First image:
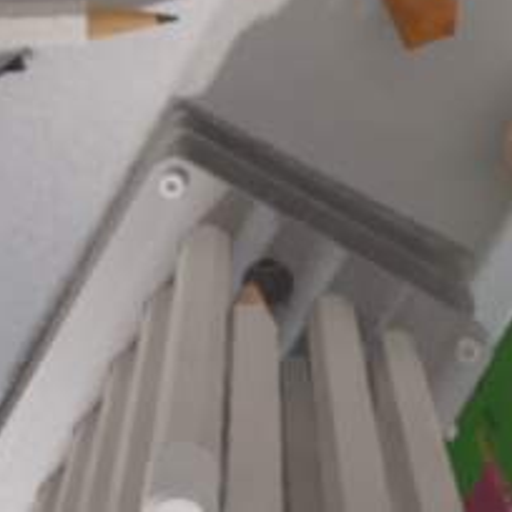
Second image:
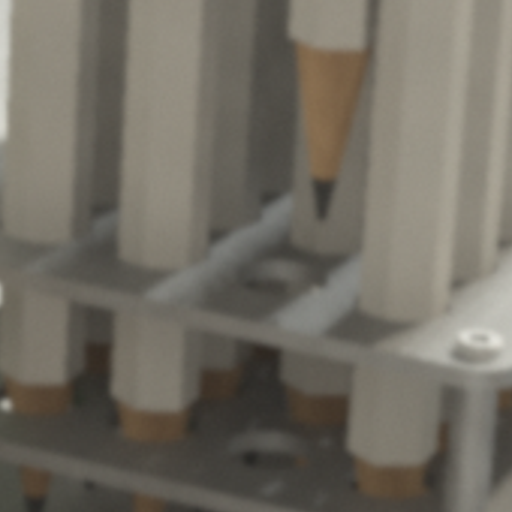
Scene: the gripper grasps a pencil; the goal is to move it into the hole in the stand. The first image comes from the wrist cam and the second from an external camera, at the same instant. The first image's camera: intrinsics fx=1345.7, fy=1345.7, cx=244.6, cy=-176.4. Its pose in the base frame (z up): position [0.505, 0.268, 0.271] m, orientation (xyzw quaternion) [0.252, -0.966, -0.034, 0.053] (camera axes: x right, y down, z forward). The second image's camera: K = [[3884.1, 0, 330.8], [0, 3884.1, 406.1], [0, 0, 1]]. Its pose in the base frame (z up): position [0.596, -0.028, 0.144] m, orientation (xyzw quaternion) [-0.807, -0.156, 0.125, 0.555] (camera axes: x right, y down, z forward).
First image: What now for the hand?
Move the pencil 4 mm right and 4 mm to the far side. Then push it straight in.
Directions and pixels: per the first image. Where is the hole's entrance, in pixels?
(267, 284)
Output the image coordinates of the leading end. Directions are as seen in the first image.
(250, 280)
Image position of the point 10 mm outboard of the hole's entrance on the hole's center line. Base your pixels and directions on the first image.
(268, 303)
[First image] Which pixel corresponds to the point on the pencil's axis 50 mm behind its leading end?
(248, 403)
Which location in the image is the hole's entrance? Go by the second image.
(281, 277)
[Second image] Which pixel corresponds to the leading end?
(321, 219)
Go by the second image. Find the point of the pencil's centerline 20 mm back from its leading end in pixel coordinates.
(333, 50)
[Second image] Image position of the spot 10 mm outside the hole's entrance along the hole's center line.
(286, 196)
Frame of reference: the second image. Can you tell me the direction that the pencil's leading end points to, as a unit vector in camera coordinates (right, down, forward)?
[-0.07, 0.93, 0.36]
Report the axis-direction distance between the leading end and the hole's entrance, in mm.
9 mm
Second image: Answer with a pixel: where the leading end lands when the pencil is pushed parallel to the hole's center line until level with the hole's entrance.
(316, 291)
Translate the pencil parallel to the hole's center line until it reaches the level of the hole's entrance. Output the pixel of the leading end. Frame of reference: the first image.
(250, 264)
